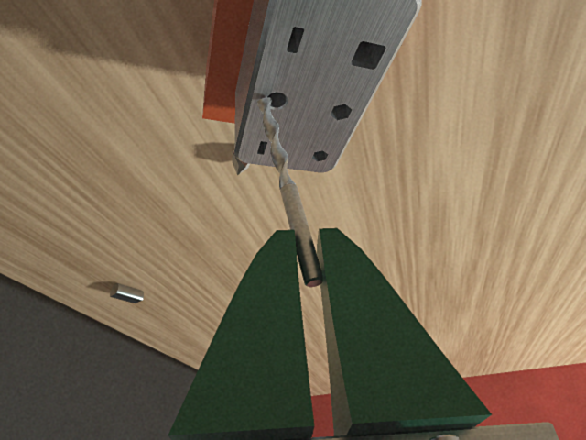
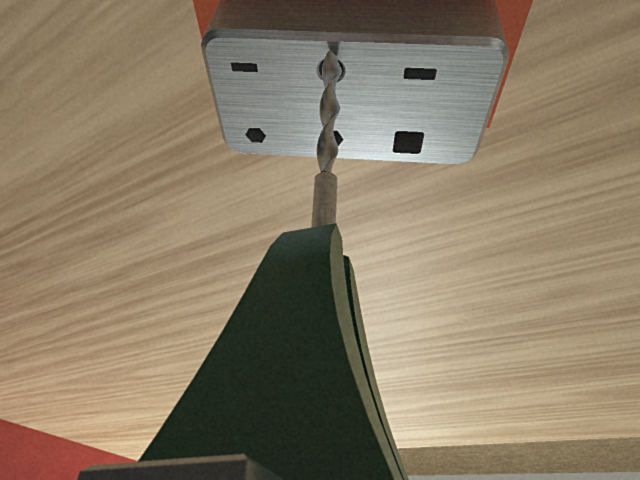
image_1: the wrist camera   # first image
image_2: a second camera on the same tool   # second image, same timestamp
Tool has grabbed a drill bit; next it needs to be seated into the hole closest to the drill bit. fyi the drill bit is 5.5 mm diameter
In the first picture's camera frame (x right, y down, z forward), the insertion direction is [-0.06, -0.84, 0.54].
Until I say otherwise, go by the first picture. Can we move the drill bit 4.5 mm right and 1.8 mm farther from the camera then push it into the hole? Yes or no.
No. Tilt the drill bit's rear end 9.2 degrees left, pivoting on its leading end. Then make that move, and slide it straight in.
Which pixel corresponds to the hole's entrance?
(276,101)
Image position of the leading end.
(264,100)
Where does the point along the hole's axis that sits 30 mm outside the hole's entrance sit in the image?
(280,163)
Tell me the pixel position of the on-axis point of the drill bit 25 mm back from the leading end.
(278,151)
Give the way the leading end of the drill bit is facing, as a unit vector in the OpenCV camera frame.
[-0.22, -0.82, 0.53]
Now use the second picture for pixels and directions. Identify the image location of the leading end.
(332,58)
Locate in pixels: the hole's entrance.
(330,70)
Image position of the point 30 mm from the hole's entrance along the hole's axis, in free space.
(321,139)
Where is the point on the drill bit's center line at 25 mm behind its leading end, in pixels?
(328,127)
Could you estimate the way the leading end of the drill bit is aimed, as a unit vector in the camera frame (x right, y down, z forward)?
[0.05, -0.88, 0.47]
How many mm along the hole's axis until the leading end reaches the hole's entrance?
1.5 mm
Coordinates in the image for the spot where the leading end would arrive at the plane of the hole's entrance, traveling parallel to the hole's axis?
(333,55)
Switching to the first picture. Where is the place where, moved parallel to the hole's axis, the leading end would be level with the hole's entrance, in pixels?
(264,97)
